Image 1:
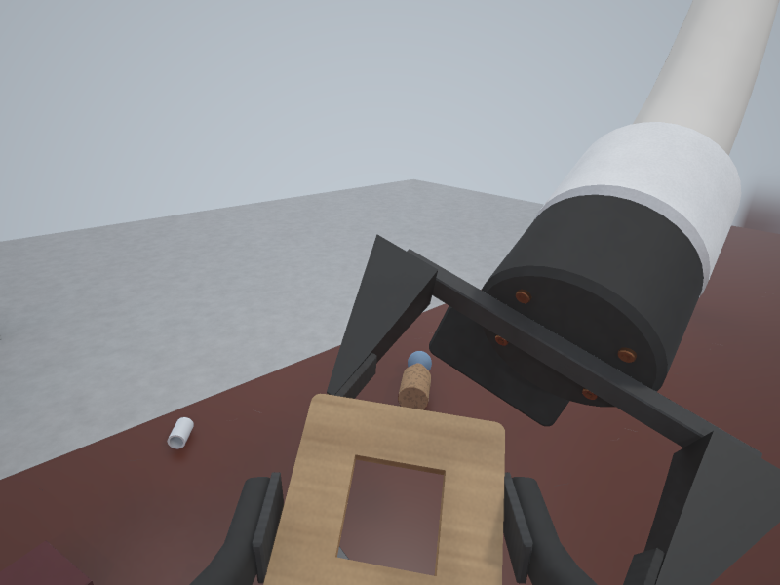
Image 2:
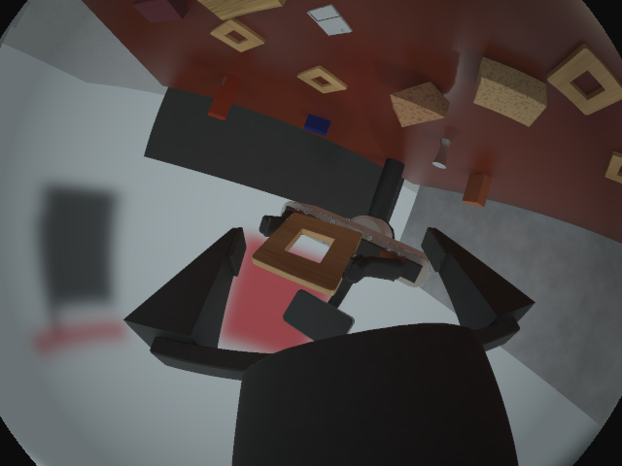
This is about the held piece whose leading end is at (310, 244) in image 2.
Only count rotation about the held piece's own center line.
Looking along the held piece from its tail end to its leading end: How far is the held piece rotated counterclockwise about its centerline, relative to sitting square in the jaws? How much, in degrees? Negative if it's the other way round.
-9
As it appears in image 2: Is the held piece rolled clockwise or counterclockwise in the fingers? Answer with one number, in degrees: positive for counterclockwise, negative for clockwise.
9
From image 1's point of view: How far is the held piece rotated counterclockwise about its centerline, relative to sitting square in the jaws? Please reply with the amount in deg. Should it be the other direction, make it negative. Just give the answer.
-9
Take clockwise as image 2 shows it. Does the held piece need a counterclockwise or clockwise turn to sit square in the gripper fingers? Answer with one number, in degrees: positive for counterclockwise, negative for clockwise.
-9
